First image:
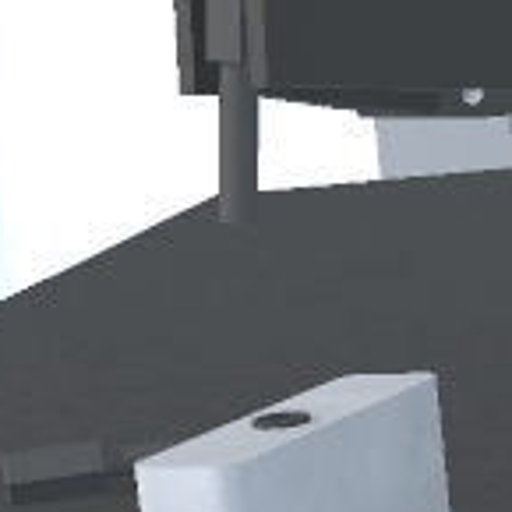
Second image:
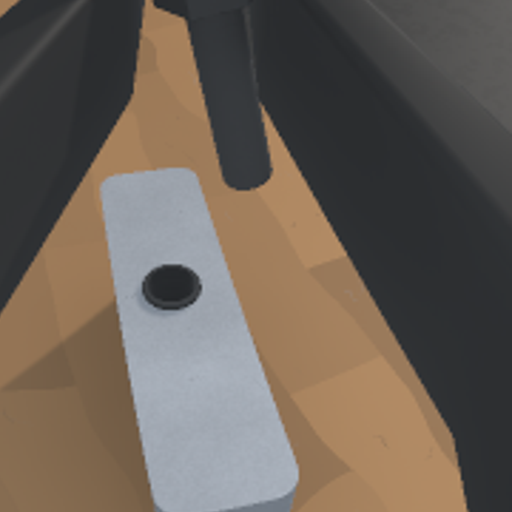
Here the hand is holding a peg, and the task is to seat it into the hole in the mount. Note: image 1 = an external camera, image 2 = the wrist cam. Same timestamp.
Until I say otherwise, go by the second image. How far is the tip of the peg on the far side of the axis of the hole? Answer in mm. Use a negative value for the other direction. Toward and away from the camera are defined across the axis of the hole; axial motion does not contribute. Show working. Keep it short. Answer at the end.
The second image: tip at (247,173), hole at (171,284)
The first image: tip at (237,219), hole at (280,416)
Let g be the gap along the axis, d the offset away from the second image's camera, and s the offset to the right in the second image
s ≈ 15.0 mm
In the second image it looks 18.2 mm out along the axis: 0.64 g + 0.77 d - 0.06 s = 18.2
In the first image it looks 44.3 mm out along the axis: 0.98 g - 0.13 d + 0.12 s = 44.3
Solving: g = 42.0 mm, d = -10.1 mm
So: -10.1

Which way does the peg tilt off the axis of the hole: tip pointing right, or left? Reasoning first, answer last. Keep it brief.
Tip at (247,173)
30 mm back along its center line: (216,25)
If it were straight, that would be at (251,21)
The difference has a component of 34.8 px left
At about 6.69 px/mm, that's 34.8 / 6.69 = 5.2 mm
Its tail end leans asin(5.2 / 30) = 10° that way, so its tip points right
So: right
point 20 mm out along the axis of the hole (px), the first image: (269,326)
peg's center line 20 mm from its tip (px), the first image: (239,129)
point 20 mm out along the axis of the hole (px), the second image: (167,222)
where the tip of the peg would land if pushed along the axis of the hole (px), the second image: (242,317)
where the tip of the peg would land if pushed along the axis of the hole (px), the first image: (260,405)

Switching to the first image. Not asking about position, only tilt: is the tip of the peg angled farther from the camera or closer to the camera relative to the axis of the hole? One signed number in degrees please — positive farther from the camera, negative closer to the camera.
7

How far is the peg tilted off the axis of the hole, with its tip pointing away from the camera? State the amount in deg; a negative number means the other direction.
7
